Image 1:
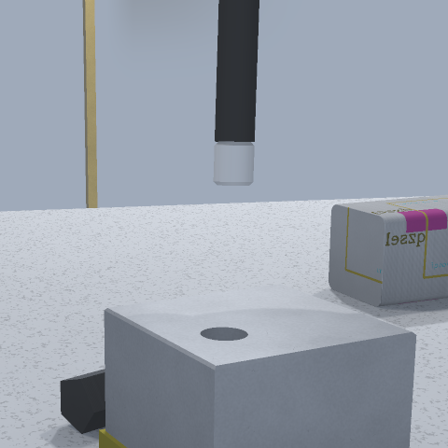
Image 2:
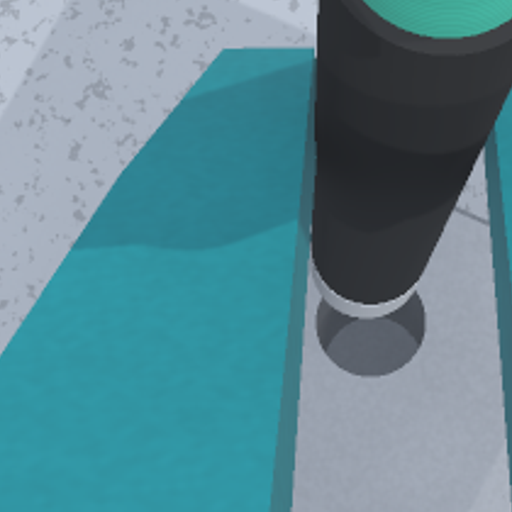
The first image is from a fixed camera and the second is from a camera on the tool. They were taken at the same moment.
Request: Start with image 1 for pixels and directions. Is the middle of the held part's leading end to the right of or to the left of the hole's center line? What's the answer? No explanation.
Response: Right
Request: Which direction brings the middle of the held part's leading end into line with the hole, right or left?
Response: Left
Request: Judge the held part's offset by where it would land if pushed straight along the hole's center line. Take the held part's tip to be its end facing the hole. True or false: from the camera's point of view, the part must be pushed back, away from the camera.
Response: False
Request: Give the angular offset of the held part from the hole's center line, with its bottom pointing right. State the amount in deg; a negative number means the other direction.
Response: -1
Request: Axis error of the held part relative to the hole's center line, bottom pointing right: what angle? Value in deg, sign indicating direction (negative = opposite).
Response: -1
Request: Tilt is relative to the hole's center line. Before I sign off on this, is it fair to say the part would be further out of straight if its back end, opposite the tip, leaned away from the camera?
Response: Yes
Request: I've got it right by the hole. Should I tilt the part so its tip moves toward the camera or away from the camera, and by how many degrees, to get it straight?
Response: Tip away from the camera, 7°
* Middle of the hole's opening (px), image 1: (224, 333)
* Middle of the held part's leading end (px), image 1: (233, 185)
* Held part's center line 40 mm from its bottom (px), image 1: (238, 32)
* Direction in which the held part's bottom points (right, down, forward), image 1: [-0.01, 0.99, 0.13]
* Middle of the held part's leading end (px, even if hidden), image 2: (365, 263)
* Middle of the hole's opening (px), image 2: (370, 321)
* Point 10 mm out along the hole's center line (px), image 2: (369, 302)
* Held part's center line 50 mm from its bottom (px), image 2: (391, 158)
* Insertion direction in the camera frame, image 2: [0.00, 0.38, 0.93]
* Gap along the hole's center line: 40.7 mm
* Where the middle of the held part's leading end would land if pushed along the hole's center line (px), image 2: (371, 350)
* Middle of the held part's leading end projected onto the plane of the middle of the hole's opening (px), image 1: (230, 331)
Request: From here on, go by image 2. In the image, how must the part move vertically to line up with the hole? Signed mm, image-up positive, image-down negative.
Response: +3.3 mm
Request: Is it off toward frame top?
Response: No
